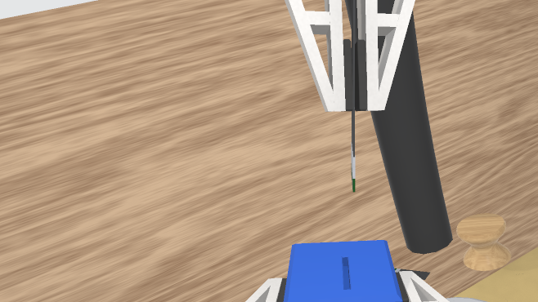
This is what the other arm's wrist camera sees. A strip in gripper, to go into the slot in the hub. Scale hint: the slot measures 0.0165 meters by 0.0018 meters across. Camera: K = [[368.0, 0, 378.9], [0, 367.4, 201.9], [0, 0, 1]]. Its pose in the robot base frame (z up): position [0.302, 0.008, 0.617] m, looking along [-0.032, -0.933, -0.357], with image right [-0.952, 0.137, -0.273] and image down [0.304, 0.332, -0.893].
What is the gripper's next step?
Swing the strip's back end 3° toward the camera, pivoting on its leading end. Shift the strip 2.3 mm left and 4.4 mm toward the camera. Then guide it straight in.

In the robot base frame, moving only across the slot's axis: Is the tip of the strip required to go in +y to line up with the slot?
yes

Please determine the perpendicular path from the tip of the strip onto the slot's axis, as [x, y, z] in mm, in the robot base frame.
[2.6, 4.2, 0.2]

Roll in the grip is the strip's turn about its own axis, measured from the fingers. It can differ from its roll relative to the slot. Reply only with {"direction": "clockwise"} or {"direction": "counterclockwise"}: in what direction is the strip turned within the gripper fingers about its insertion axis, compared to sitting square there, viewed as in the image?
{"direction": "clockwise"}

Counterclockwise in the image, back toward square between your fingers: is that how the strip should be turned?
Yes

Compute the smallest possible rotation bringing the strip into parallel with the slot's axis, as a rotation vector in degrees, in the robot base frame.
[-2, 0, -1]
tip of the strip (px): [353, 182]
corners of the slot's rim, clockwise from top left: [342, 256], [347, 256], [350, 288], [344, 289]
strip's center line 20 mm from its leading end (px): [353, 113]
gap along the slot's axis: 29.3 mm
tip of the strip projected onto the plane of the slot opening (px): [353, 263]
